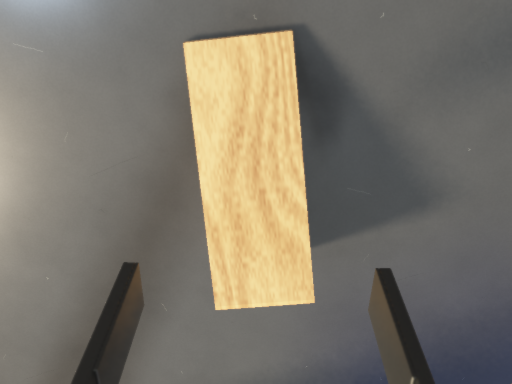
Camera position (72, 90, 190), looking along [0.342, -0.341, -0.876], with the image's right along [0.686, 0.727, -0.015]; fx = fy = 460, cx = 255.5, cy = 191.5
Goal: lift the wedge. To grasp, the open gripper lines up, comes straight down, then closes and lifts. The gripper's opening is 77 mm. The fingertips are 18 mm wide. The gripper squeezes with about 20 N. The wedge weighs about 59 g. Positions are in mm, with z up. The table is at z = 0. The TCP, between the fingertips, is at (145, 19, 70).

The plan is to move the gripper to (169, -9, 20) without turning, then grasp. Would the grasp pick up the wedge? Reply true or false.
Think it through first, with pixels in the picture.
Open fingertips: (168, 274) and (331, 277)
Their height above the table: 20 mm
Way in: clear.
The fingers overlap it by 19 mm from their tips.
Width at the pads: 43 mm
Once gripped, the pads press on it head-on.
Weight: about 59 g
Center of mass: (256, 201), 36 mm horizontally from the middle of where it's gripped
The pads can hold that.
Answer: true
